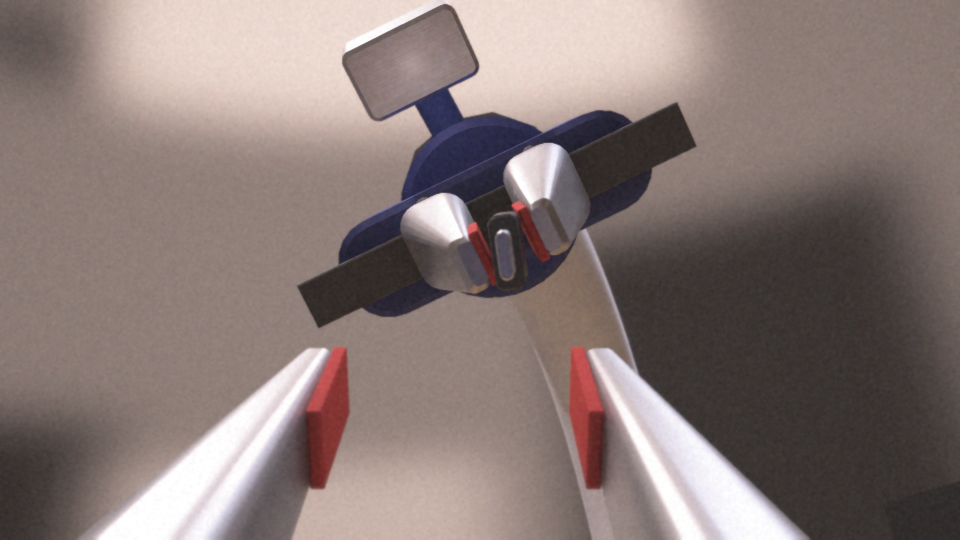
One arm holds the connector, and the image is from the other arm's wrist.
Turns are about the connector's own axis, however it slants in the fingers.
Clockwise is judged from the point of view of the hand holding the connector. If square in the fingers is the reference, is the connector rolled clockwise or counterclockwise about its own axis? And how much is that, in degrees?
Counterclockwise, 18 degrees

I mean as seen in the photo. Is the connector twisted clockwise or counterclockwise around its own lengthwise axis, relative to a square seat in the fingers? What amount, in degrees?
Clockwise, 18 degrees

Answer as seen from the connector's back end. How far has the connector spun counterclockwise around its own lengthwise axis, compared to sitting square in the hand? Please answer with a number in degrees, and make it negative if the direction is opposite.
18

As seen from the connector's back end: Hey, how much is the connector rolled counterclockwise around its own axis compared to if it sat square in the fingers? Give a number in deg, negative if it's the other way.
18
